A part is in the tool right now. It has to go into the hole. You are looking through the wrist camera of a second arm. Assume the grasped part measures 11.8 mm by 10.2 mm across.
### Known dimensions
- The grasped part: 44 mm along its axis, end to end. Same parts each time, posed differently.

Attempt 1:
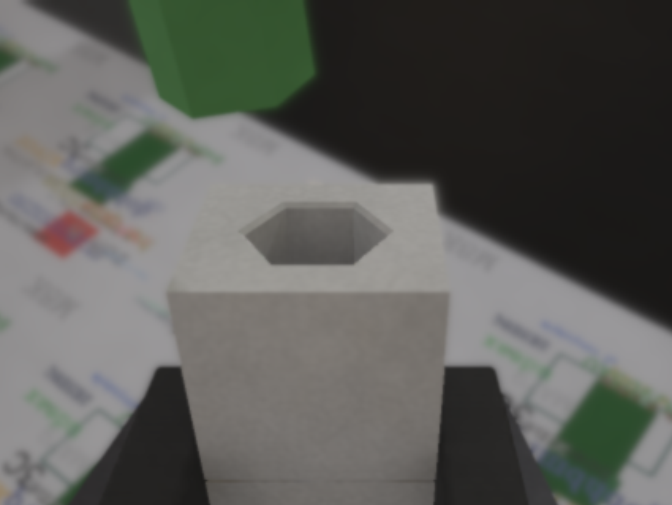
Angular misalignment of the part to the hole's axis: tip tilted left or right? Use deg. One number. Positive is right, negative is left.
7
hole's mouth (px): (315,231)
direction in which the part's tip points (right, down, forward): [0.11, 0.73, 0.68]

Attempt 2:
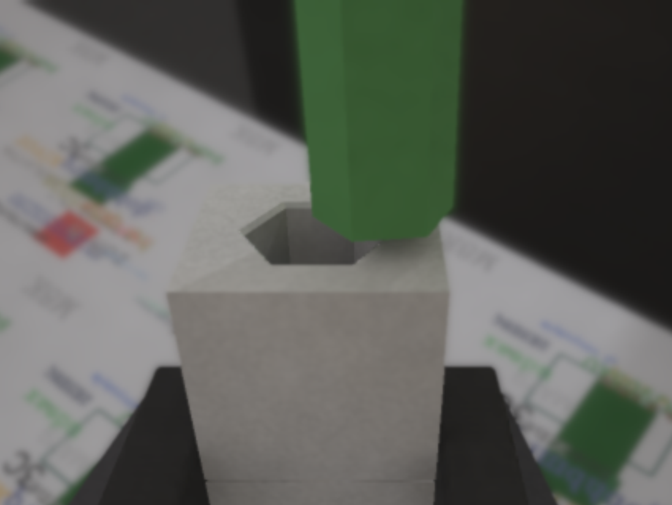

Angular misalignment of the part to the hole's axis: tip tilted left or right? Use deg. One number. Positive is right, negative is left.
2
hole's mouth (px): (315,231)
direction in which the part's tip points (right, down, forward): [0.03, 0.79, 0.61]
